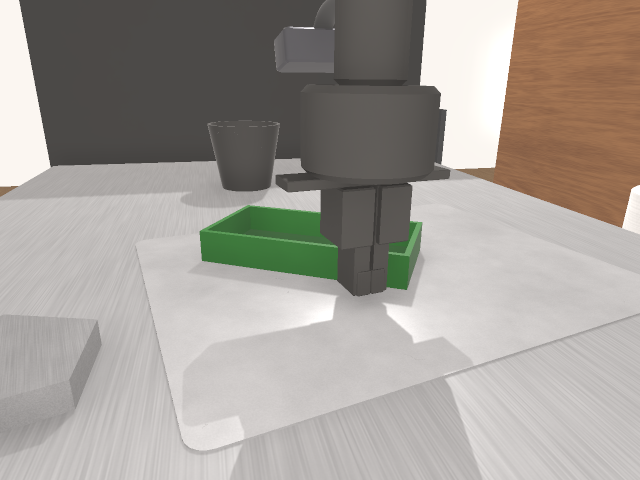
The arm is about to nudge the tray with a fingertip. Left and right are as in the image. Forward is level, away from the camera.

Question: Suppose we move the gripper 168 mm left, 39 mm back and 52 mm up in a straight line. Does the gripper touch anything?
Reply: No.
